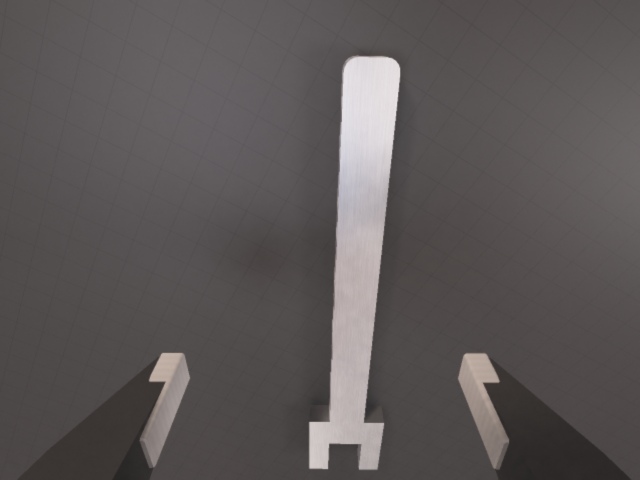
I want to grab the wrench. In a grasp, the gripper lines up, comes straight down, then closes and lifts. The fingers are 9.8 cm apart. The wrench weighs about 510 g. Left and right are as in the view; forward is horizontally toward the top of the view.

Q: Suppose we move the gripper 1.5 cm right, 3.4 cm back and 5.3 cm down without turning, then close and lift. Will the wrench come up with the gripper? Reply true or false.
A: true
